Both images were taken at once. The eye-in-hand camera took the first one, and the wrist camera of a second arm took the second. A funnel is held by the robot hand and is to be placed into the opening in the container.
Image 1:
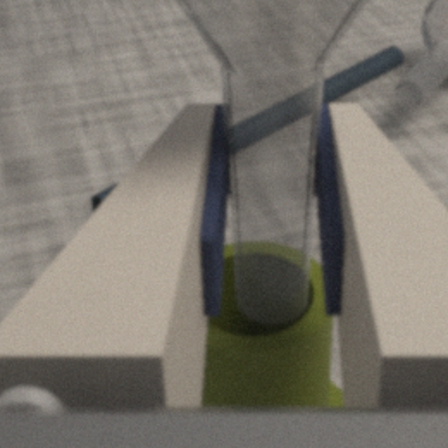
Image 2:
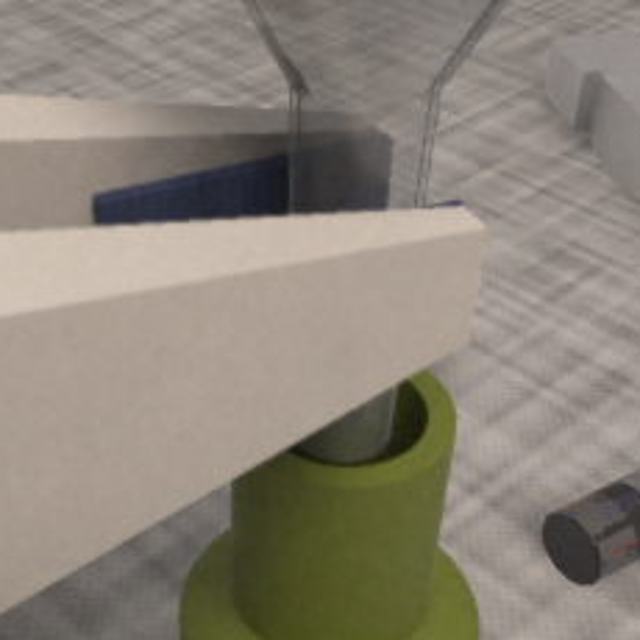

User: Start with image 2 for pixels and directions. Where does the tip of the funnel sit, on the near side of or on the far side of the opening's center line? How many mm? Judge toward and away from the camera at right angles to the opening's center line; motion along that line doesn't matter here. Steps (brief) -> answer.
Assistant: Image 2: tip at (340, 428), opening at (342, 410)
Image 1: tip at (272, 298), opening at (253, 291)
Let g be the gap along the axis, d the offset away from image 2's camera, and s the offset to the right in image 2
s ≈ 0.0 mm
In image 2 it looks -2.1 mm out along the axis: 0.77 g + 0.64 d = -2.1
In image 1 it looks 3.0 mm across the axis (right is positive): -0.86 d + 0.51 s = 3.0
Solving: g = 0.2 mm, d = -3.5 mm
So: 3.5 mm to the near side
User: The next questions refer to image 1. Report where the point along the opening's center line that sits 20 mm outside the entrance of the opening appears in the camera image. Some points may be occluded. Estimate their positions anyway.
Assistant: (251, 188)
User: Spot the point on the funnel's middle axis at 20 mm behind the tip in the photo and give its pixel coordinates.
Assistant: (272, 194)
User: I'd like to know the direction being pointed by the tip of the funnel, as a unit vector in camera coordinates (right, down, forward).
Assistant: [0.00, 0.87, 0.49]
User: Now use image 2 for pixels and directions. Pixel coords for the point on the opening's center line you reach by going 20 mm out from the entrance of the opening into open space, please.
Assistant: (353, 263)
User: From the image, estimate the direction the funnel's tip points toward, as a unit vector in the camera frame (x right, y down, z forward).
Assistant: [0.04, 0.76, 0.65]
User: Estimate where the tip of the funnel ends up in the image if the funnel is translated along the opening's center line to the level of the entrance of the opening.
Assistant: (340, 429)
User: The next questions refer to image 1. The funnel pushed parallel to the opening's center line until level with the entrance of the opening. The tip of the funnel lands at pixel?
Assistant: (272, 299)
